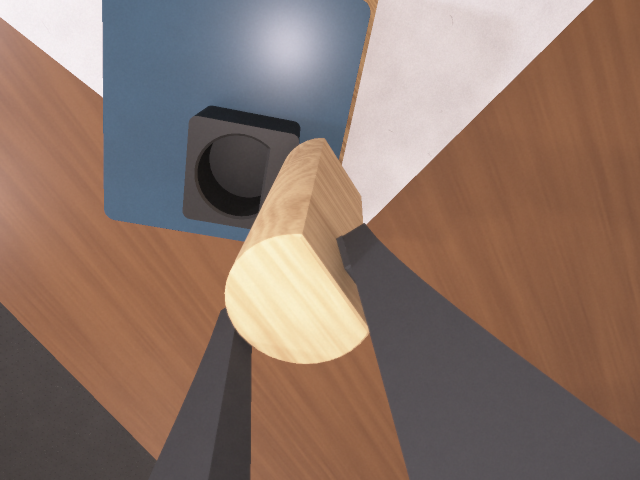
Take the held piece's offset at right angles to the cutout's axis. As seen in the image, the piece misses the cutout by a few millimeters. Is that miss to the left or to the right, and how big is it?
To the right, 32.4 mm
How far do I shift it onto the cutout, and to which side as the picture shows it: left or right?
32.4 mm to the left
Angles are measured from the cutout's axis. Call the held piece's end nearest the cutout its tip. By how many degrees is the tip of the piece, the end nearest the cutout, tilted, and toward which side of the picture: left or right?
4.6° to the right
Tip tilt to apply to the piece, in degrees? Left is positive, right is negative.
+4.6°
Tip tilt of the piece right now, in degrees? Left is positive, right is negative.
-4.6°
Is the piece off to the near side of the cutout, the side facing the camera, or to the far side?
near
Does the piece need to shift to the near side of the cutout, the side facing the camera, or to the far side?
far
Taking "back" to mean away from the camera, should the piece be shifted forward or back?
back
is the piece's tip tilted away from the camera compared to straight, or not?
no
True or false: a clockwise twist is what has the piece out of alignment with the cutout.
False
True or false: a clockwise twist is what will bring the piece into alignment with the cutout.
True
